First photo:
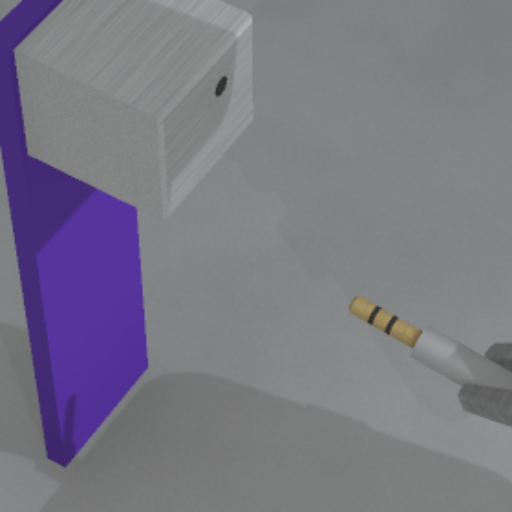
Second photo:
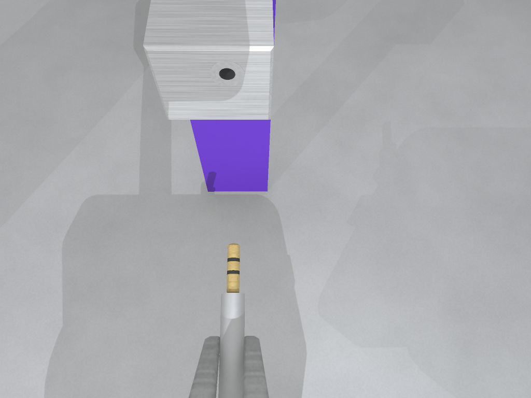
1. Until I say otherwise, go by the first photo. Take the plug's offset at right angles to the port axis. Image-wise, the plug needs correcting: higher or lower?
Higher
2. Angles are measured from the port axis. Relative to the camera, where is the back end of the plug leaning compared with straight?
Away from the camera
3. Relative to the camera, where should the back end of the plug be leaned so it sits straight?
Toward the camera
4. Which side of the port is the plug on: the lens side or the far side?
the far side
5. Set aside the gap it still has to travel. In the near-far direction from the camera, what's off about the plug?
It's too far from the camera.
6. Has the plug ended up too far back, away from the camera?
Yes
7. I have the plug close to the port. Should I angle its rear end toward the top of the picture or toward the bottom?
Top
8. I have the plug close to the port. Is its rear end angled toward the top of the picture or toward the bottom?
Bottom
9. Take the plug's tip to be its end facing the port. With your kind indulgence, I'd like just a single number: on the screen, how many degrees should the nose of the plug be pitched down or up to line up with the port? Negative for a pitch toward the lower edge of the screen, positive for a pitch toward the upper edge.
-4°
